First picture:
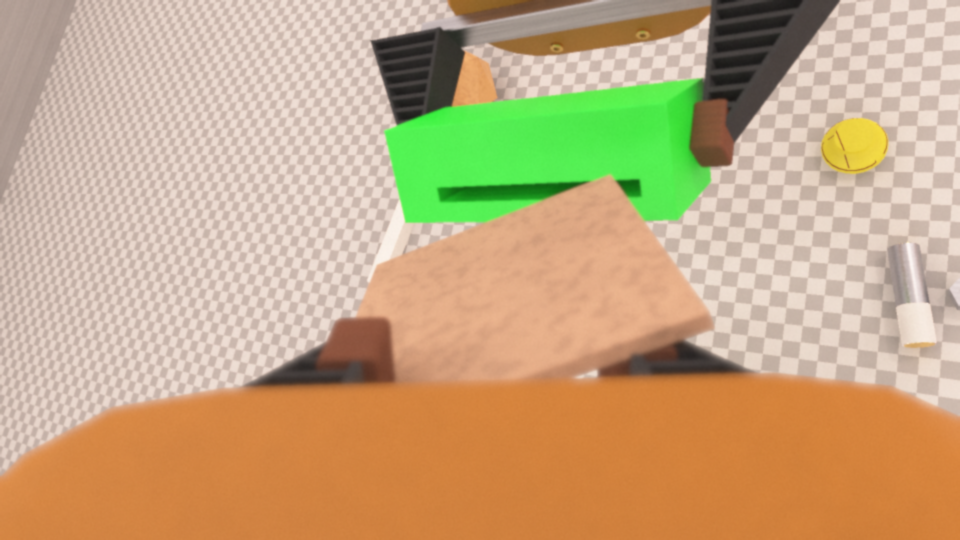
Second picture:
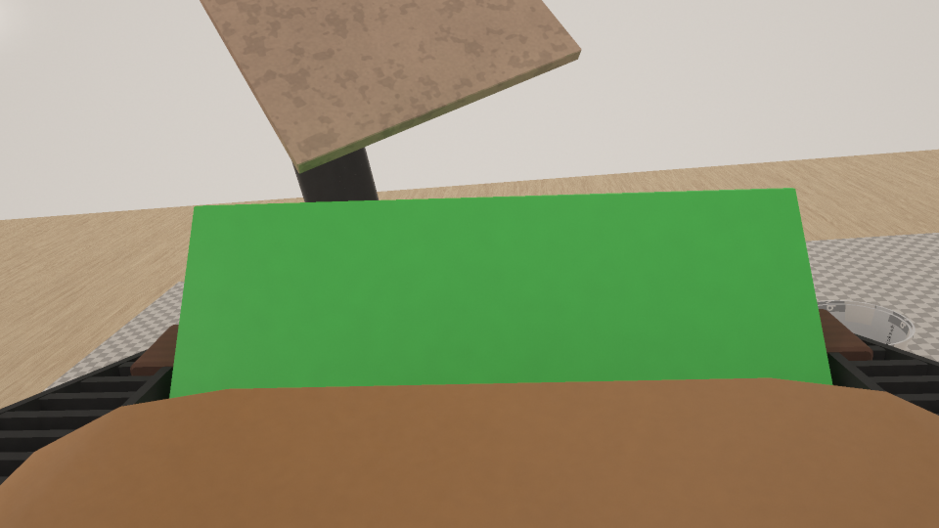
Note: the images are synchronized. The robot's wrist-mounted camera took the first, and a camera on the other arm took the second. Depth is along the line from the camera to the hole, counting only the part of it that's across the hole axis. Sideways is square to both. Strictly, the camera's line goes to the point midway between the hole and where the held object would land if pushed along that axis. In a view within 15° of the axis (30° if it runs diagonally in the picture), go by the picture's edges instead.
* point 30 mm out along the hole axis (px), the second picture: [468, 106]
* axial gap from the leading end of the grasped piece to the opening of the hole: 29.8 mm
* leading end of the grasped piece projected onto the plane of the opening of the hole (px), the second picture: [451, 246]
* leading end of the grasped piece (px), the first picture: [492, 225]
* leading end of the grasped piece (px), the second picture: [450, 108]
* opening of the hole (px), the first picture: [530, 191]
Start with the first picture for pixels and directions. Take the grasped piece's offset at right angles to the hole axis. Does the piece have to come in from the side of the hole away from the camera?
No
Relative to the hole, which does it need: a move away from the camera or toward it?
away
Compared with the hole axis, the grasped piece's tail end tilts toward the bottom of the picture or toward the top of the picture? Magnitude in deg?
down, 15°
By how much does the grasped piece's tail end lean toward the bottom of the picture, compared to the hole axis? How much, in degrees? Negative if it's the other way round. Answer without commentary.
15
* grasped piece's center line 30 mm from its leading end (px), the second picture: [379, 6]
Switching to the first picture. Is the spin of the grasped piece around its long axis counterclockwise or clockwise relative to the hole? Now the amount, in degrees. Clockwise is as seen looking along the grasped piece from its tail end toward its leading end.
counterclockwise, 11°
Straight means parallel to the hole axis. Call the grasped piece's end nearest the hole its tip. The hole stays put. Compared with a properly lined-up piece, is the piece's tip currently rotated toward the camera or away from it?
The tip is rotated 27° away from the camera.
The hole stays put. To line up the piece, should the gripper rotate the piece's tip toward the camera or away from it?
Rotate the tip 27° toward the camera.
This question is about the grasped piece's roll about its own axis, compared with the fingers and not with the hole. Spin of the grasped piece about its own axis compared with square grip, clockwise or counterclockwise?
counterclockwise
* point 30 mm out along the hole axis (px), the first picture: [480, 225]
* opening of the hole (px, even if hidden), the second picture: [471, 246]
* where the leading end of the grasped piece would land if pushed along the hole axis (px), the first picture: [542, 191]
